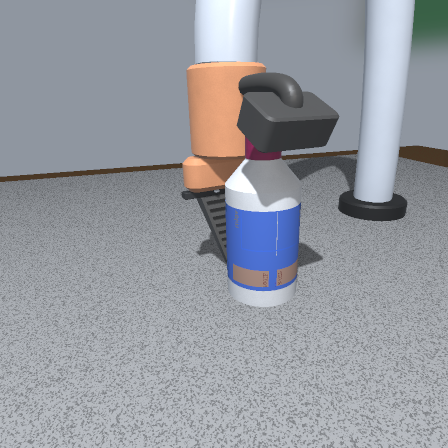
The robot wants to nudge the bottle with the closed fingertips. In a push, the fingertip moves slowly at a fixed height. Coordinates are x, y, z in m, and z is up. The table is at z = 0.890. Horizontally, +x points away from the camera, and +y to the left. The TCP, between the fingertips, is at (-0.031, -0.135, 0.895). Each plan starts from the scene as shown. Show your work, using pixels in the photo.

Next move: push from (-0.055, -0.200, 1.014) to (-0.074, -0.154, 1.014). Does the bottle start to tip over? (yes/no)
Center of mass: (262, 228)
Path: (309, 142) to (253, 147)
The push is 0.124 m up, and the edge of the base is 0.030 m past the center of mass.
Tipping takes table friction over about 0.2, and most tables have more.
Answer: yes

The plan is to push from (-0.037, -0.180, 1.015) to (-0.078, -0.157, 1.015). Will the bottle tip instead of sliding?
Center of mass: (262, 228)
Path: (281, 138) to (258, 146)
The push is 0.125 m up, and the edge of the base is 0.030 m past the center of mass.
Tipping takes table friction over about 0.2, and most tables have more.
Answer: Yes
